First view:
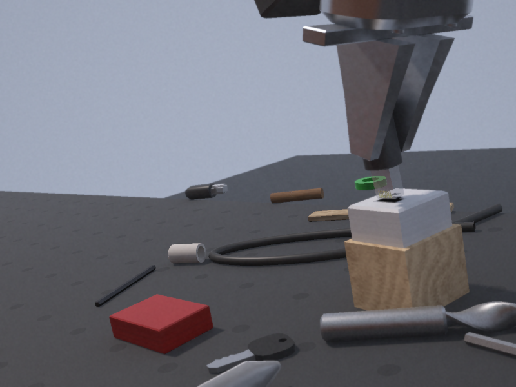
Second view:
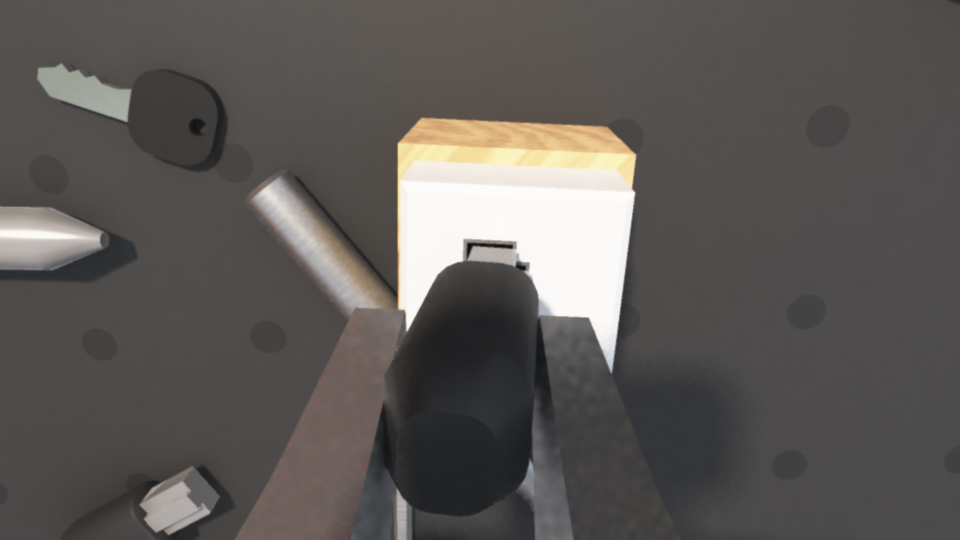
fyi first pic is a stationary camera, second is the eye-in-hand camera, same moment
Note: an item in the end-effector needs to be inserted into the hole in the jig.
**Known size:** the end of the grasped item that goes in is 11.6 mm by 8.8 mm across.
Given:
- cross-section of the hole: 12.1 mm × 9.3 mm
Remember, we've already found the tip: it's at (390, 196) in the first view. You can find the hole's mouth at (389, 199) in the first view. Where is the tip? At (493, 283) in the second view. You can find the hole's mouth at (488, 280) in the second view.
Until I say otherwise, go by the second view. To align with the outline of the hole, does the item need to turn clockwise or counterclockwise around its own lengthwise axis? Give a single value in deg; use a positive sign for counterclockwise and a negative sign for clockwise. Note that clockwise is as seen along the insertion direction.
0
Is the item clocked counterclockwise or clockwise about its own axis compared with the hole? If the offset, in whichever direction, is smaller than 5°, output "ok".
ok
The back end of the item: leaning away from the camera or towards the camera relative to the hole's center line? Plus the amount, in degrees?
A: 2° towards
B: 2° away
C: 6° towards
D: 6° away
A
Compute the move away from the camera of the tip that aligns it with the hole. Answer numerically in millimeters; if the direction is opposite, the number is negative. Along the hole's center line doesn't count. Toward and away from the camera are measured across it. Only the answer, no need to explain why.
0
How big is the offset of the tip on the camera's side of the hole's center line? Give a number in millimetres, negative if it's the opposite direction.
0
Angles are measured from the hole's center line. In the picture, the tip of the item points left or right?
right
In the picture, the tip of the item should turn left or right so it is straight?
left
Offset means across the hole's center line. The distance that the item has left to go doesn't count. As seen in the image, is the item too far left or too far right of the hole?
Too far right
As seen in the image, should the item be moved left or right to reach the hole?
Left
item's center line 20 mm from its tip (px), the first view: (381, 156)
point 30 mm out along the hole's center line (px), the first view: (381, 137)
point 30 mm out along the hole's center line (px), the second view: (481, 375)
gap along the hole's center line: 1 mm
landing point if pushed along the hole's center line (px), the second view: (493, 279)
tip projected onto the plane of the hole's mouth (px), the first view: (390, 199)
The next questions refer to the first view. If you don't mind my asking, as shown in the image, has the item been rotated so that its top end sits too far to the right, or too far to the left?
Its top end sits 4° too far to the left.
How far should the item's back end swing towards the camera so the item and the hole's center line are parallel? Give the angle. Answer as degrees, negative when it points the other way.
-2
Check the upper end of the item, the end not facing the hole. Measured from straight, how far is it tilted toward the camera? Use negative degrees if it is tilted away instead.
2°
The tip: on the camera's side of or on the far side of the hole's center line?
far side
